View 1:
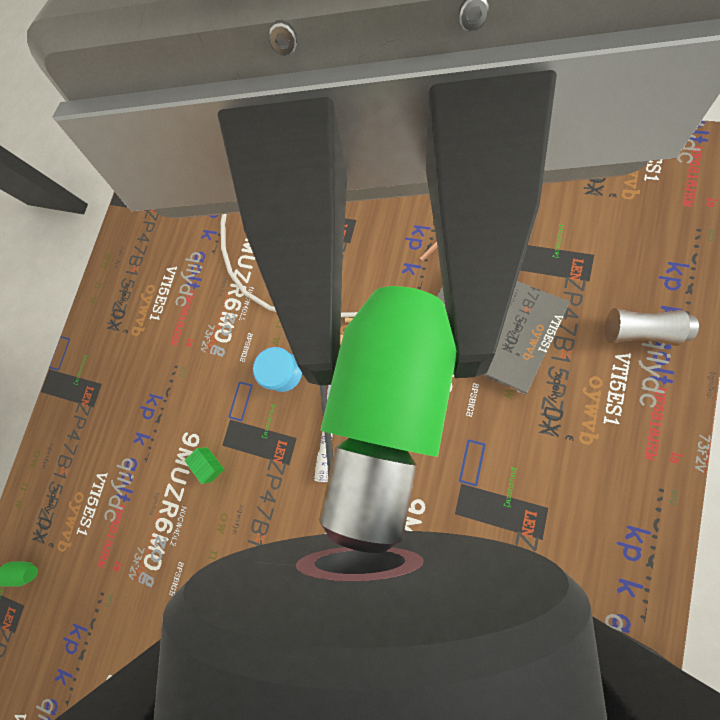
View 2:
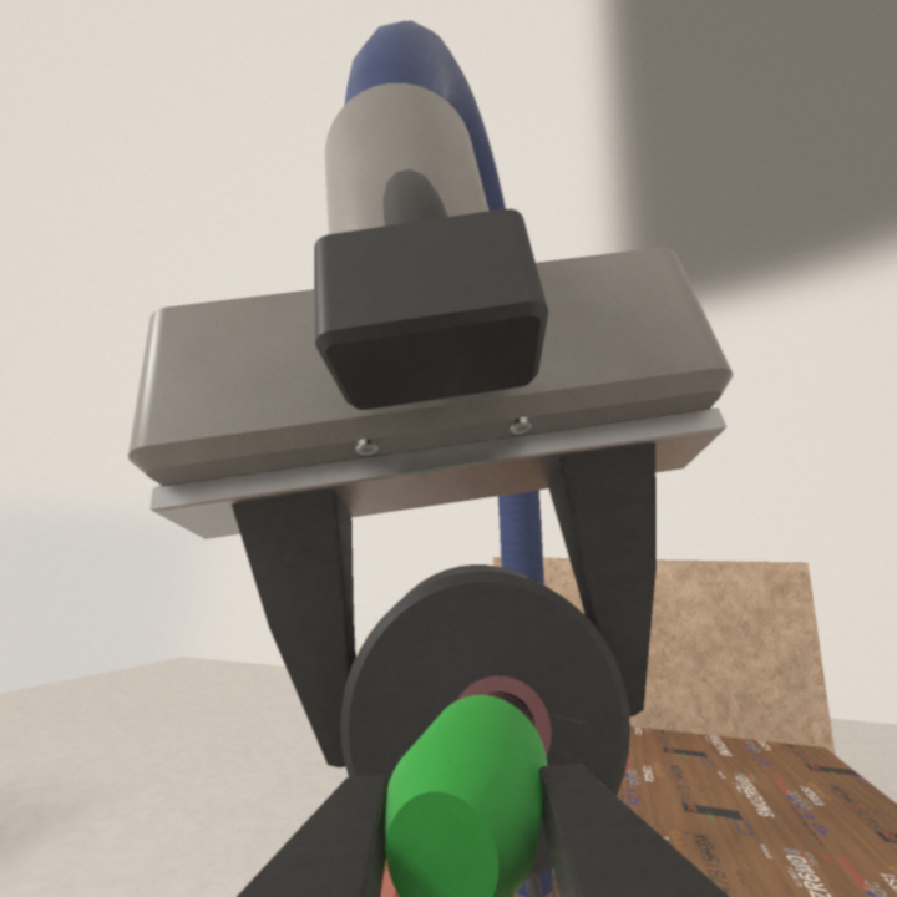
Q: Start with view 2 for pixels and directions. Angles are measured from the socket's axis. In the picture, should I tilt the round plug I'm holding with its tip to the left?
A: Yes
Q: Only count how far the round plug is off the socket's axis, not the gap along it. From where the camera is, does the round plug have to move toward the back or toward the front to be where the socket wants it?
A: back
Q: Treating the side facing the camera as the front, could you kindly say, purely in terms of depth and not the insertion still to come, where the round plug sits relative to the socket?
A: In front of it
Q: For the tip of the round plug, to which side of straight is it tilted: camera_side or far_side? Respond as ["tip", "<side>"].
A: ["tip", "far_side"]
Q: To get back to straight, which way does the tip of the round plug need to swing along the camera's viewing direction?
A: Toward the camera
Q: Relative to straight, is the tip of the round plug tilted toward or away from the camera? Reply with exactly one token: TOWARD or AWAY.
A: AWAY
